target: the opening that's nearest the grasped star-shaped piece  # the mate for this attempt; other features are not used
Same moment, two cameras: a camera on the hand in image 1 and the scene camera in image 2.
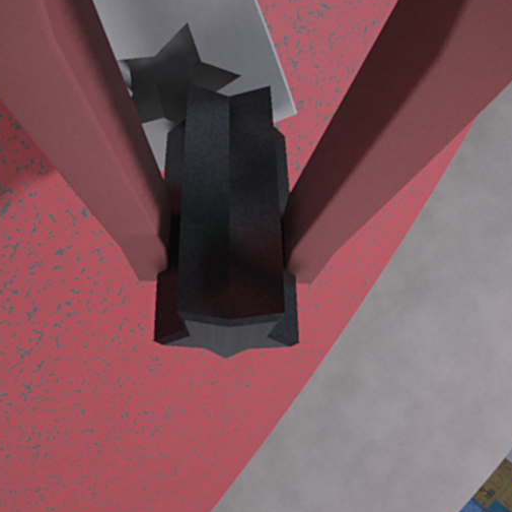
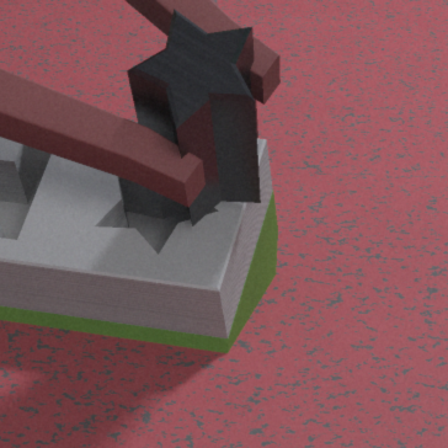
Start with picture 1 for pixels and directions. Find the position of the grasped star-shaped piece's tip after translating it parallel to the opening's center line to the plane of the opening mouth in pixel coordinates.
(224, 110)
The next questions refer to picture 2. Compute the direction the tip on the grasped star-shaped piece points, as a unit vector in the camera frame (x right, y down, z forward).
[0.08, 0.26, 0.96]
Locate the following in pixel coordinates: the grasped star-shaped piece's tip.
(210, 174)
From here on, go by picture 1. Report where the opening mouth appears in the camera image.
(171, 86)
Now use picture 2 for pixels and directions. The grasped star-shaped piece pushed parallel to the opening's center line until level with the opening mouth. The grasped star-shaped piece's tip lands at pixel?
(211, 183)
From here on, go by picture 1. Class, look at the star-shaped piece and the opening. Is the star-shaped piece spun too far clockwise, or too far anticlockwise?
clockwise
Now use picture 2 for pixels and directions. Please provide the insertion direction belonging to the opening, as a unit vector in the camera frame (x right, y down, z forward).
[0.14, 0.52, 0.84]
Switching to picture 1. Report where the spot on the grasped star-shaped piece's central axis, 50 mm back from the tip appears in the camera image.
(227, 288)
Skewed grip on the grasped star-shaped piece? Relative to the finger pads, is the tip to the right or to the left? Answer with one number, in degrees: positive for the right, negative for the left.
0
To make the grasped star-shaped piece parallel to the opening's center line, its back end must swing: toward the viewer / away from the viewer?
Toward
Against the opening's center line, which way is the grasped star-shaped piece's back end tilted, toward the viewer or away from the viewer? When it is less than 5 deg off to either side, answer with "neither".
Away
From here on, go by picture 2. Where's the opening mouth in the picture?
(155, 203)
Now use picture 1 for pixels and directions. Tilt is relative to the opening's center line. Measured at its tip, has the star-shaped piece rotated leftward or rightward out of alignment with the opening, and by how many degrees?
Rightward, 14°
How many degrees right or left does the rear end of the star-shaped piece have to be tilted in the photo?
14° right.
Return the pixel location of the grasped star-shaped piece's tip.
(227, 117)
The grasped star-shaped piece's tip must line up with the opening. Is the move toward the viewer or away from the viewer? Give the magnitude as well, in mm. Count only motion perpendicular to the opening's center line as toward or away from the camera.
Toward, 12.6 mm
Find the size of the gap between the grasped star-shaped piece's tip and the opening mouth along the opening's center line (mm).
3.9 mm
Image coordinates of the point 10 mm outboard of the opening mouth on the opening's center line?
(176, 106)
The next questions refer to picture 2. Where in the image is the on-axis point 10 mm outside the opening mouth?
(150, 179)
